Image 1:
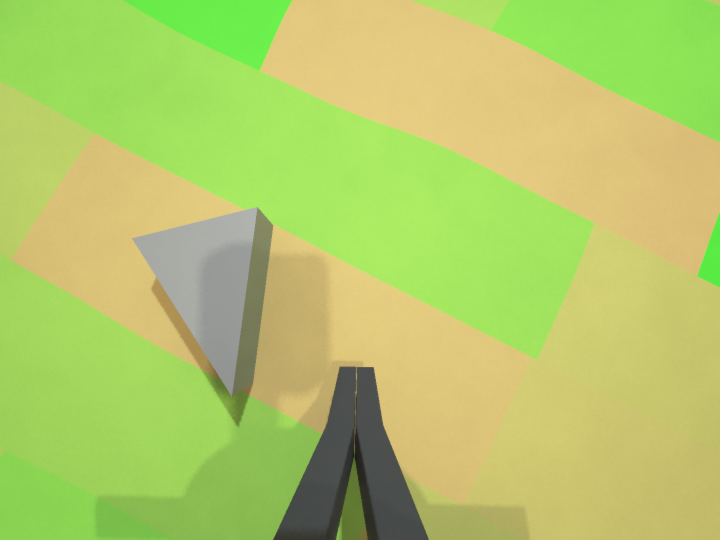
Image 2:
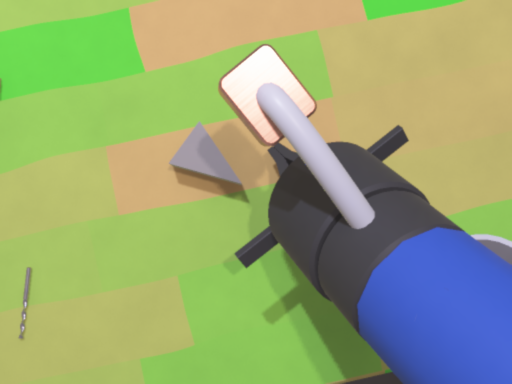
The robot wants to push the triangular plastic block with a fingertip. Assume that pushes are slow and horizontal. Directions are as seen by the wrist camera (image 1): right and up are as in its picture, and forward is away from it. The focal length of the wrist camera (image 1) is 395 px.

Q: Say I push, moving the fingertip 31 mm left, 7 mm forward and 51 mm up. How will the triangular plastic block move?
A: It slides, and turns counterclockwise by about 10° (seen from above).

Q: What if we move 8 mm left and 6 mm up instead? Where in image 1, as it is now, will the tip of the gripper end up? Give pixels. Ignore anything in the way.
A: (329, 364)

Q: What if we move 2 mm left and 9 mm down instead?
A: (348, 414)

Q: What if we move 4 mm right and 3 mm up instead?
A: (370, 373)

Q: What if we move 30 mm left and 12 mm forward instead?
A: (265, 373)
